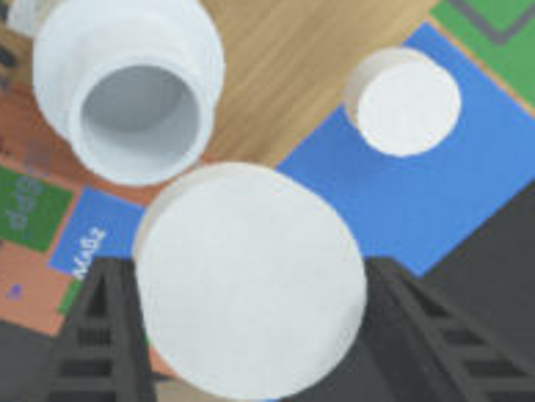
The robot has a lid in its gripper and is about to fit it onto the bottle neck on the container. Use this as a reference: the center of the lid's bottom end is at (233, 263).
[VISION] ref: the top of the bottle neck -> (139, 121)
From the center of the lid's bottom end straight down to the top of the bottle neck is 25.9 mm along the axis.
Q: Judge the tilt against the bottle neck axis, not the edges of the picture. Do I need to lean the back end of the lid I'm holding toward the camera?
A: No.
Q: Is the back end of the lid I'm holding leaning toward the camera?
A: Yes.
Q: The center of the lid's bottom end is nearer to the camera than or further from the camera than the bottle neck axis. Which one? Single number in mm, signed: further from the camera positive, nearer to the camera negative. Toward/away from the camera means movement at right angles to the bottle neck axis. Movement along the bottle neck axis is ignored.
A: 11
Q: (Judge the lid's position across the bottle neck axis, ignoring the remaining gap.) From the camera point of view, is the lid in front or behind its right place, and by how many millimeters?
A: Behind, 11 mm
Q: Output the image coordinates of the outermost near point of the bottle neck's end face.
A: (119, 58)
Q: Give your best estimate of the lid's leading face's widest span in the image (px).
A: 205 px
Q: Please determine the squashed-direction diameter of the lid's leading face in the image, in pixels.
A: 200 px
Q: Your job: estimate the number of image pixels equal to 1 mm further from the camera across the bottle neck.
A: 5.8
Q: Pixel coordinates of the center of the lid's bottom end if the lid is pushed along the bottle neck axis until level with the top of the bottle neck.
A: (200, 171)
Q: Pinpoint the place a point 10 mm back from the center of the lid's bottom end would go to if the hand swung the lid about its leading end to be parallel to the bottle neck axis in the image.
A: (250, 311)
